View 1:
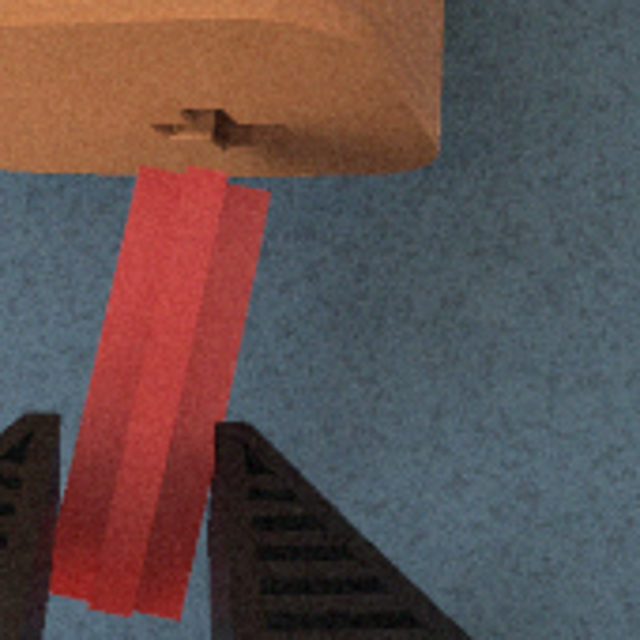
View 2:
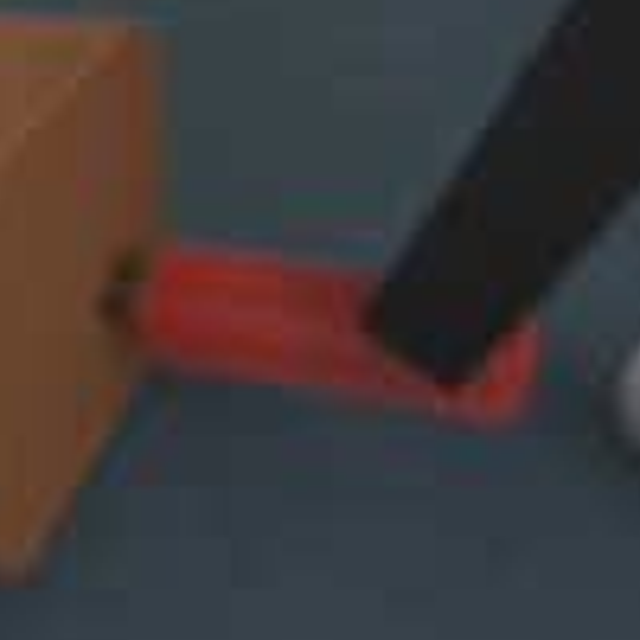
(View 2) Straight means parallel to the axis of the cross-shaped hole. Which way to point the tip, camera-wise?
Toward the camera.

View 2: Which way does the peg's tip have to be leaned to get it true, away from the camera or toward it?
Toward

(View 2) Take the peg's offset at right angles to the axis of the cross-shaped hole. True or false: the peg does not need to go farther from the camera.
False

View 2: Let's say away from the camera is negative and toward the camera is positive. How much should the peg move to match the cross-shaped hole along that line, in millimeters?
-1 mm

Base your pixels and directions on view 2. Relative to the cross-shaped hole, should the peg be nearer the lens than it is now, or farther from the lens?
Farther

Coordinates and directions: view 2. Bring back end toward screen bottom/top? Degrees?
Toward screen top, 3.0°

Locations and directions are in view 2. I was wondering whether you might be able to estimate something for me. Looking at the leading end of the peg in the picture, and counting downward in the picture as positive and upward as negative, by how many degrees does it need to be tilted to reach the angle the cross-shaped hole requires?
+3.0°

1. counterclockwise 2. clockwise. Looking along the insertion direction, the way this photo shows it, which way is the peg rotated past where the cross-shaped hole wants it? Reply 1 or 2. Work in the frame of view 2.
2

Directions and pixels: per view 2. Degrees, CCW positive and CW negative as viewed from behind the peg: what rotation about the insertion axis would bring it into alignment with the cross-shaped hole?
24.4°
